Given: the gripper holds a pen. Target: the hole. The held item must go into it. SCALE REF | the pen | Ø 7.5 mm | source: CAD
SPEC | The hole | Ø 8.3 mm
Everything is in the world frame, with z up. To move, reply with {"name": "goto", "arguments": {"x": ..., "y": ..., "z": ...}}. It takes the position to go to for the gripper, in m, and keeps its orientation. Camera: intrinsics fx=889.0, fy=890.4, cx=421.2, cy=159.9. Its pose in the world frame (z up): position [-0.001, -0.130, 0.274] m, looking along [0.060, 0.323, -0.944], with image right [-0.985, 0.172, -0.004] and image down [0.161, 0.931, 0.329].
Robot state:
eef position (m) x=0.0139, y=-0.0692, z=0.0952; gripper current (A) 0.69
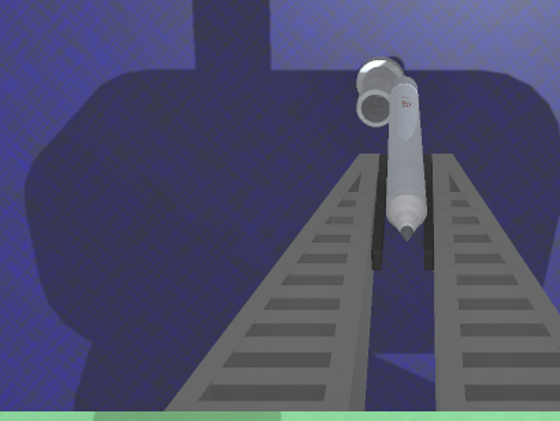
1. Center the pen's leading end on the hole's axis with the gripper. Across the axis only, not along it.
{"name": "goto", "arguments": {"x": 0.0229, "y": -0.0643, "z": 0.0952}}
